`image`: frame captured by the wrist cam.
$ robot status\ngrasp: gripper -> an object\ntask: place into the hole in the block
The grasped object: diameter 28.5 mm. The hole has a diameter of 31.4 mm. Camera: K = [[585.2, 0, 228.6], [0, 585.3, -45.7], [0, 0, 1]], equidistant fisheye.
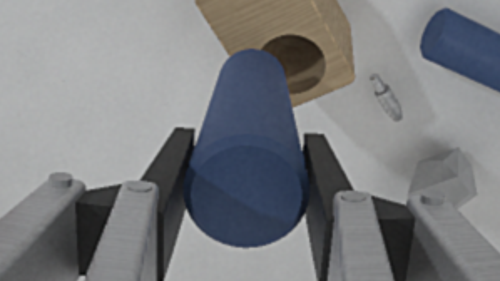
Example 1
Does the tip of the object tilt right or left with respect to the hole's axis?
left
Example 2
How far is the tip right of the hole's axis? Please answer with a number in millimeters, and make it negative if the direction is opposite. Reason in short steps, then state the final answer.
Tip at x=251, y=80, hole at x=291, y=65
Gap along the axis ≈ 15.9 mm
Pushed straight in, it lands at x=255, y=62
Its miss has a component of 35.3 px left
Scale that way ≈ 2.22 px/mm
Offset = 35.3 / 2.22 = 15.9 mm
Answer: -15.9
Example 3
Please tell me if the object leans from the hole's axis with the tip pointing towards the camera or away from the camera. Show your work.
If it were straight, the object would be seen about 33° from end-on
It's seen about 12° from end-on
Its back end leans 33 - 12 = 21° towards the camera, so its tip points away from the camera
Answer: away
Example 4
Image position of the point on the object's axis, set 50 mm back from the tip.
x=250, y=111
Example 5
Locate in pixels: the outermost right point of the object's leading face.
x=280, y=84
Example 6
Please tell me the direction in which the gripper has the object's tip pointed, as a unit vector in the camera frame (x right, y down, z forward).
[0.05, 0.00, 1.00]
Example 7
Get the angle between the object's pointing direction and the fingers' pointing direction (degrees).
0 deg
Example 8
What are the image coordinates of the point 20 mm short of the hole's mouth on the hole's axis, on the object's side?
x=288, y=89
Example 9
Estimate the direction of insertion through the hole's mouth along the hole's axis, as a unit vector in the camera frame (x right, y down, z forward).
[0.15, -0.34, 0.93]
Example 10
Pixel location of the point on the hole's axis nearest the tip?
x=289, y=84
